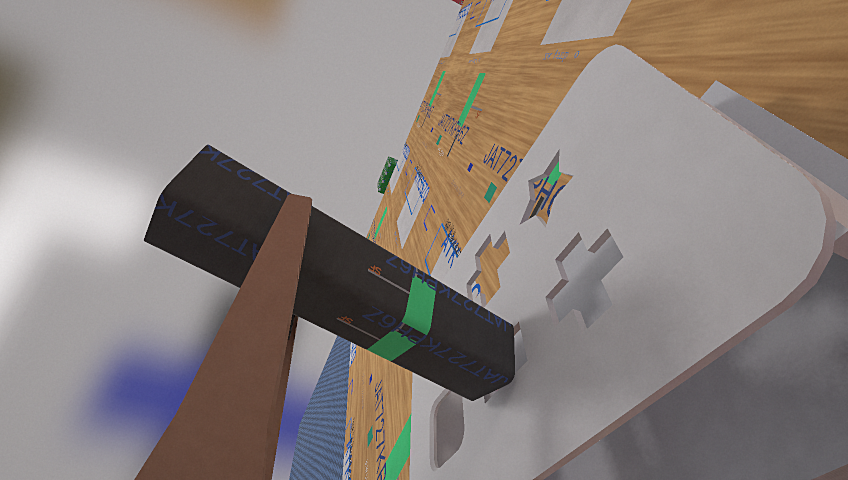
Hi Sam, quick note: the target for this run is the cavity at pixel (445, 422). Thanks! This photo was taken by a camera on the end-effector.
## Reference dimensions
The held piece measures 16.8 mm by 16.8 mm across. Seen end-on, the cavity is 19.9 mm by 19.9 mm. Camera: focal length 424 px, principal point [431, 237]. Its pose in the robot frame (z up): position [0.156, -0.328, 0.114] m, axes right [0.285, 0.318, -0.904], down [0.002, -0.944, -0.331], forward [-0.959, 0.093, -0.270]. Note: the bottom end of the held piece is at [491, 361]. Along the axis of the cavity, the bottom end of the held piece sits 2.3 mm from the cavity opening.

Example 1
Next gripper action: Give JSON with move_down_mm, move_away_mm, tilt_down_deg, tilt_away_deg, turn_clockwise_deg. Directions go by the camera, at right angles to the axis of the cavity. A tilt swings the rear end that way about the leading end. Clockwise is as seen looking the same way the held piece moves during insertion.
{"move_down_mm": 18.2, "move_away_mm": 24.8, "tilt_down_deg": 9, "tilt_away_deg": 8, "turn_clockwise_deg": -8}

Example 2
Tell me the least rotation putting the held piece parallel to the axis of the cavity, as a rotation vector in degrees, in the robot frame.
[11, -6, 0]

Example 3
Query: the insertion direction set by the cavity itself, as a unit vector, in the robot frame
[0.00, 0.00, -1.00]

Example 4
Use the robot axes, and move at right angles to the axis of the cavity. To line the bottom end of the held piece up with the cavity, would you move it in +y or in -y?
-y

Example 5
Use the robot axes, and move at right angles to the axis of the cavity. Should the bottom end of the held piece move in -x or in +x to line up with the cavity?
-x

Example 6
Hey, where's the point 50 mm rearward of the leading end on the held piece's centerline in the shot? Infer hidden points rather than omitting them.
[316, 267]

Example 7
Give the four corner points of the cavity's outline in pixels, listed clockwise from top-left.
[459, 375], [463, 441], [431, 472], [430, 408]

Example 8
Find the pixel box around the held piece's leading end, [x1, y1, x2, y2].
[468, 320, 515, 403]

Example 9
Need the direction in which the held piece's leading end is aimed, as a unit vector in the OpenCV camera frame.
[0.80, 0.50, 0.34]

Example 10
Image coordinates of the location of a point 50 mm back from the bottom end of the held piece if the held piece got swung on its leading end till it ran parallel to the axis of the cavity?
[295, 305]

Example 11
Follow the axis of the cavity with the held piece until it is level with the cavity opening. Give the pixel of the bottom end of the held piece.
[499, 364]

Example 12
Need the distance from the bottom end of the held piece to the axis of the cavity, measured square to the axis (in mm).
31 mm
